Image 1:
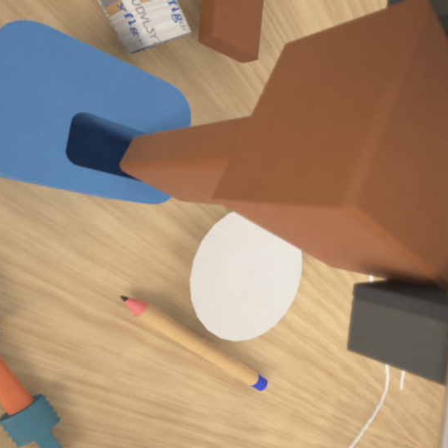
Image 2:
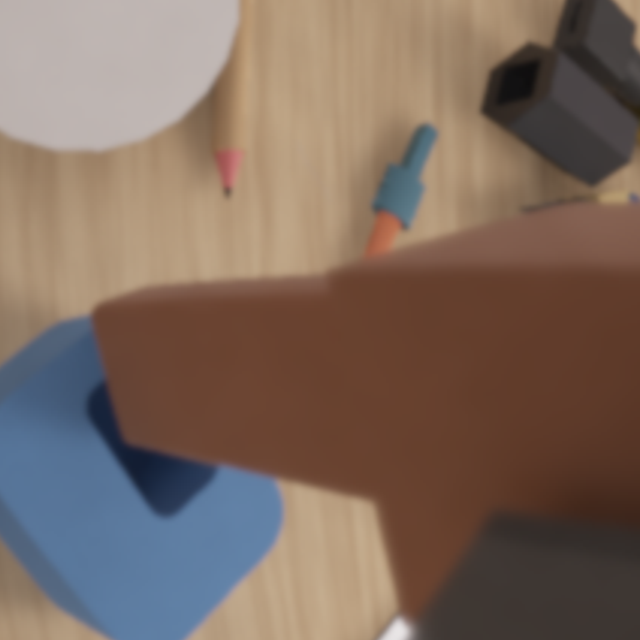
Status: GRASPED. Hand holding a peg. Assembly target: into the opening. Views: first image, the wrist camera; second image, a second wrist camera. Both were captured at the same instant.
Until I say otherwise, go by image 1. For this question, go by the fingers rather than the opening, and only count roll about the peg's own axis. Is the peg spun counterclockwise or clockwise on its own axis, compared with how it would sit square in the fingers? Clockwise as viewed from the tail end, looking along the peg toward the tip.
Clockwise
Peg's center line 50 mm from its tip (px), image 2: (357, 383)
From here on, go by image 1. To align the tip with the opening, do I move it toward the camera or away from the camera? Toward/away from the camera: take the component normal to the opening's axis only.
Toward
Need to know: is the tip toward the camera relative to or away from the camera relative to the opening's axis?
Away
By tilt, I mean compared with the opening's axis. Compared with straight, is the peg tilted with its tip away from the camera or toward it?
It's tilted with its tip away from the camera.
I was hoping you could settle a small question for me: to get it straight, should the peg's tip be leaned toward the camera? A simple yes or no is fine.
Yes
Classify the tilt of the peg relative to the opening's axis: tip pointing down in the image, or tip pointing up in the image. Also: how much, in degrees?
Down, 1°
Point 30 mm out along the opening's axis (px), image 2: (254, 446)
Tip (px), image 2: (140, 364)
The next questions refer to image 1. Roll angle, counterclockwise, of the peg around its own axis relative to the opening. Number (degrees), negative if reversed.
-16
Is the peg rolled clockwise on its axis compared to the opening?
Yes
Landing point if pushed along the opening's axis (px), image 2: (130, 365)
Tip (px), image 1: (162, 170)
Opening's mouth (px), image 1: (118, 149)
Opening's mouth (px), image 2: (154, 436)
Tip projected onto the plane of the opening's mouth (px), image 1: (156, 170)
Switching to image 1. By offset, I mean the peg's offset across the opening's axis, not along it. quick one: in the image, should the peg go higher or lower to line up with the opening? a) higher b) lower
a
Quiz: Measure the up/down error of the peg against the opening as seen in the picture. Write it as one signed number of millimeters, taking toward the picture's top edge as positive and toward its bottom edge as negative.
-6.0 mm
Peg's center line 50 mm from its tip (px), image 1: (256, 168)
